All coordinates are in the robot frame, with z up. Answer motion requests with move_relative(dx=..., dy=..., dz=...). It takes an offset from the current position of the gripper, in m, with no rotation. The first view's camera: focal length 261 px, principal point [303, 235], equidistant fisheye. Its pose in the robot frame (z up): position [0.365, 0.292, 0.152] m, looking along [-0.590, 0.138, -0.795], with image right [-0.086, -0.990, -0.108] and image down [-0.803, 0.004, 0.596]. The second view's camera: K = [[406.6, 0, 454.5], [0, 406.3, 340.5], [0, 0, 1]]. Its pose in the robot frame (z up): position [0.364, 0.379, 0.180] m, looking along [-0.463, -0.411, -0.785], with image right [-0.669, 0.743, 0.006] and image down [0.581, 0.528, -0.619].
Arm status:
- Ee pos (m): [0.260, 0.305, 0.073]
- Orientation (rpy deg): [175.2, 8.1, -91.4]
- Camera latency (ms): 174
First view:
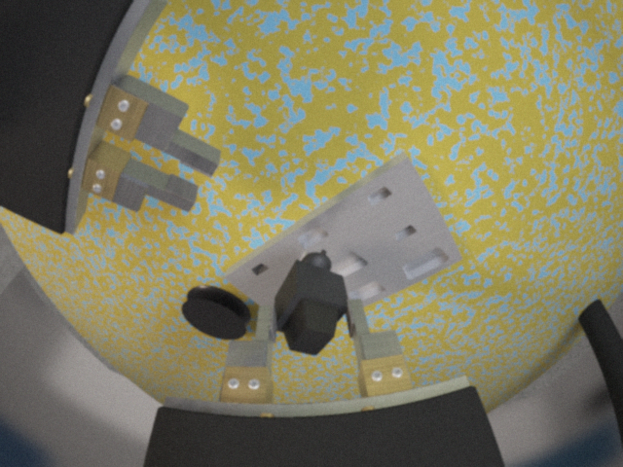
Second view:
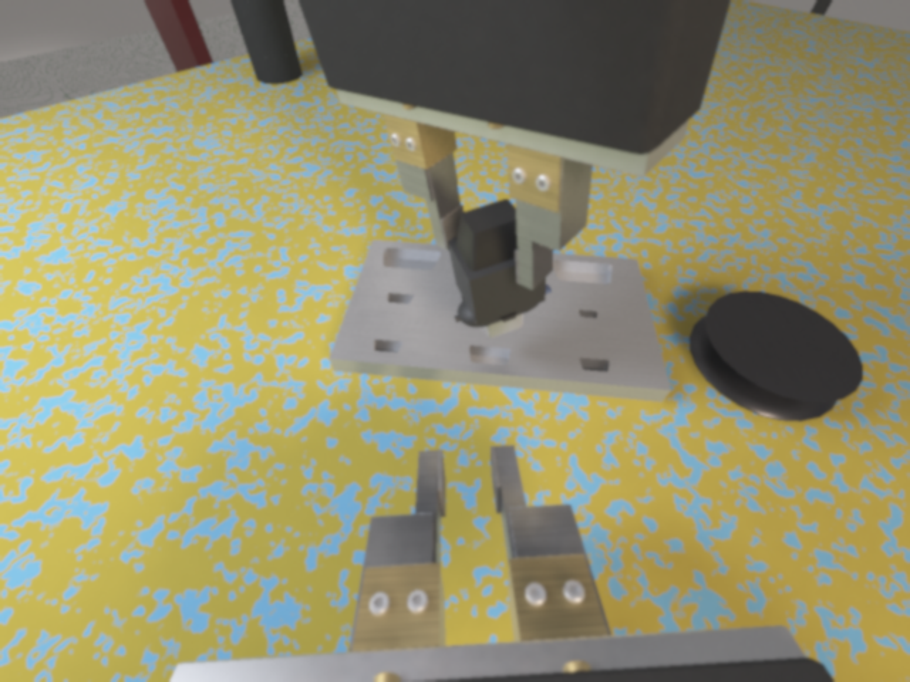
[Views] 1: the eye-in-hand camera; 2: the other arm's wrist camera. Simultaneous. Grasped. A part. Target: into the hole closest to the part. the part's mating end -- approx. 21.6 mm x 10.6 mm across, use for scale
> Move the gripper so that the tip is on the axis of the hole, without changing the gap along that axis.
move_relative(dx=0.005, dy=-0.002, dz=0.000)

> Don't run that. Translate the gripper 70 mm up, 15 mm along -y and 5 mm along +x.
move_relative(dx=0.005, dy=-0.015, dz=0.070)
